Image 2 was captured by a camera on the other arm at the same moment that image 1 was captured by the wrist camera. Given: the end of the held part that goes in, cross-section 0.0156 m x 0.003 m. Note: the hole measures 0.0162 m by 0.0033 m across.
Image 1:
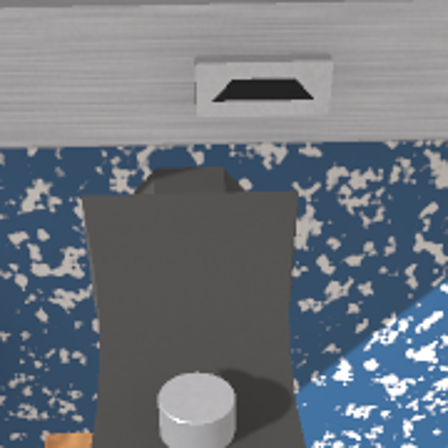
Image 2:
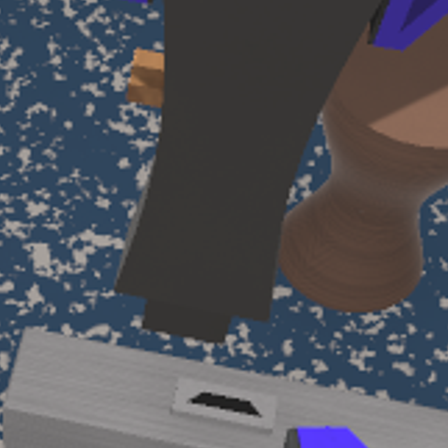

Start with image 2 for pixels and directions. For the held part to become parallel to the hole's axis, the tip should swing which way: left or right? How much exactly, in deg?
0°
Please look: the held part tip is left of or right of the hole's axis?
Left
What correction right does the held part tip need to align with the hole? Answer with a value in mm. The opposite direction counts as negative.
11.7
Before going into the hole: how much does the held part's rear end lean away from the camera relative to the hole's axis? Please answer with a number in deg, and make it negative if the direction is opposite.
0
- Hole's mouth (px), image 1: (263, 89)
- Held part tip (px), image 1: (189, 177)
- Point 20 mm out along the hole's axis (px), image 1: (271, 154)
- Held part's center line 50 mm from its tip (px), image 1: (196, 418)
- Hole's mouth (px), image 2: (225, 402)
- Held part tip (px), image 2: (183, 330)
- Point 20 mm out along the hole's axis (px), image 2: (243, 348)
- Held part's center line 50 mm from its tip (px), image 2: (231, 133)
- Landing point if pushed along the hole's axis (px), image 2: (168, 396)
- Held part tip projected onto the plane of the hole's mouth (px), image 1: (187, 99)
